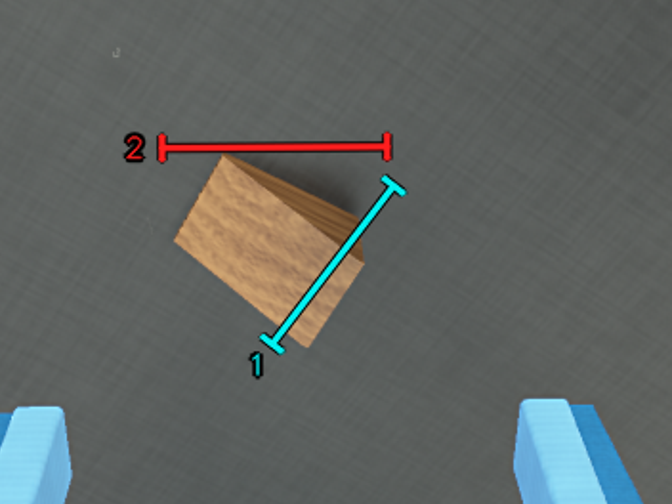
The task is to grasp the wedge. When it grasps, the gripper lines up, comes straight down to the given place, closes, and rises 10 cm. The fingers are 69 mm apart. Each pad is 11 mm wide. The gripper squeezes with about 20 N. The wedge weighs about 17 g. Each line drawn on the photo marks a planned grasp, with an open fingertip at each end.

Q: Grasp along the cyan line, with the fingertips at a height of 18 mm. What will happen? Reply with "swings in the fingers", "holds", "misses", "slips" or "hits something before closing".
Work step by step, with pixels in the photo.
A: Open fingertips: (272, 344) and (393, 185)
Way in: clear.
The fingers overlap it by 11 mm from their tips.
Width at the pads: 35 mm
Once gripped, the pads press on it head-on.
Weight: about 17 g
Center of mass: (284, 251), 15 mm horizontally from the middle of where it's gripped
The pads can hold that.
Answer: holds
